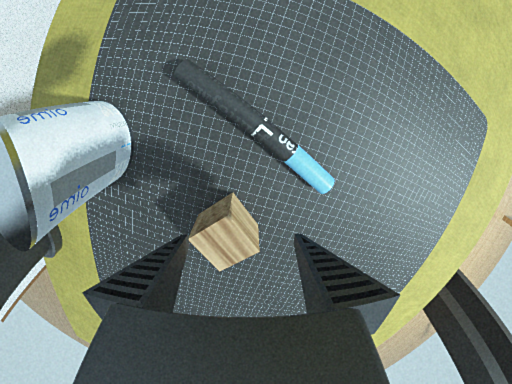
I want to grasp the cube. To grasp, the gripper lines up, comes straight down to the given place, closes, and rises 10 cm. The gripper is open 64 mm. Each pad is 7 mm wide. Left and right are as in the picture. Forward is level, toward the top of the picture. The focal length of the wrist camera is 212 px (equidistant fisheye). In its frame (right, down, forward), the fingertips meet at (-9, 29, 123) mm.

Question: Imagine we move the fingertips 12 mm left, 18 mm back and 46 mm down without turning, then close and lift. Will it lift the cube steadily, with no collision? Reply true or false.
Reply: true

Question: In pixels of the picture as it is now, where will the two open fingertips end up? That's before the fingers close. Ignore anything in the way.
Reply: (191, 224) and (268, 224)

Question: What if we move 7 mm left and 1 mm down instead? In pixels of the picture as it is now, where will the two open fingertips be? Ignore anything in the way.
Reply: (178, 238) and (282, 238)
